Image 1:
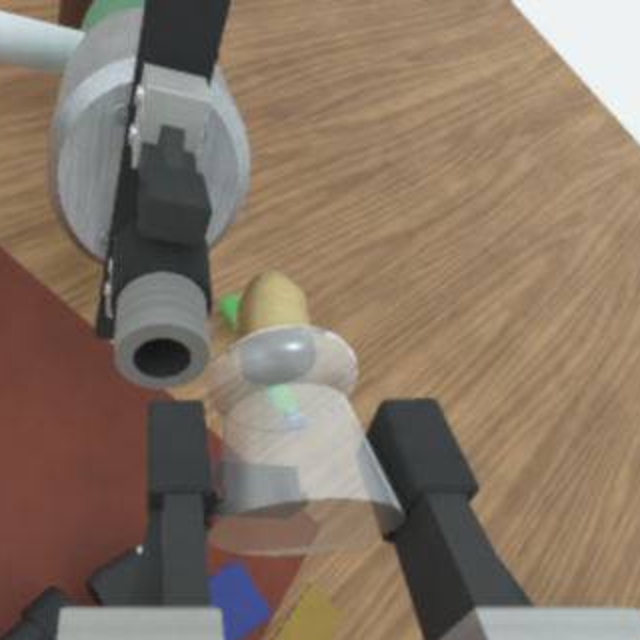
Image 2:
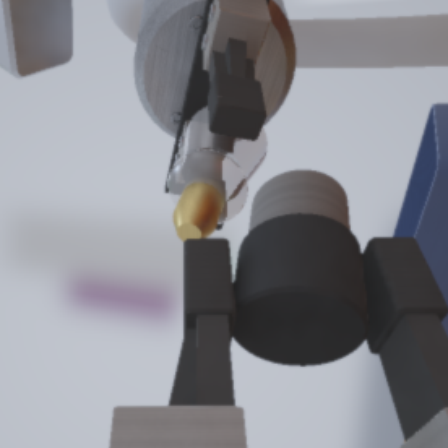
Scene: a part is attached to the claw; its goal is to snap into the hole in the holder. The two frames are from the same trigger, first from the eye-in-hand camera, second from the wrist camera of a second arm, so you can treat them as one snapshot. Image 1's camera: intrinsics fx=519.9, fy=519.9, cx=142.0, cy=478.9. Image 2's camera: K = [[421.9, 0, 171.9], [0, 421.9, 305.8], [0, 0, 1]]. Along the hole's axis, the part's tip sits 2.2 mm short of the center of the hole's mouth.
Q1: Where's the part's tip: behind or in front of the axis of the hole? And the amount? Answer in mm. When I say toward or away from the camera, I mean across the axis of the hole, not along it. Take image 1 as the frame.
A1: in front, 18 mm
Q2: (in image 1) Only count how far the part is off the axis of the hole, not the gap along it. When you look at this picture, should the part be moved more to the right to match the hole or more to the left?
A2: left
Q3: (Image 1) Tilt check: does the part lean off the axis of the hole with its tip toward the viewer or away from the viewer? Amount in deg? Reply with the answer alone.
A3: toward, 6 degrees
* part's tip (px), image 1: (266, 285)
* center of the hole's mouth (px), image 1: (162, 358)
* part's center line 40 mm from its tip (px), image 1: (297, 502)
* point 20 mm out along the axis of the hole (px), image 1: (163, 438)
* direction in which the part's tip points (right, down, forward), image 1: [-0.02, -0.92, 0.39]
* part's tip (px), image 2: (189, 233)
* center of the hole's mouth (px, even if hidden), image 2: (298, 209)
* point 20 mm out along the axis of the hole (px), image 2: (299, 157)
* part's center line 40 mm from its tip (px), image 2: (222, 152)
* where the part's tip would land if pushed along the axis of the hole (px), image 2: (187, 239)
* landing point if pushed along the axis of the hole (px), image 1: (265, 276)
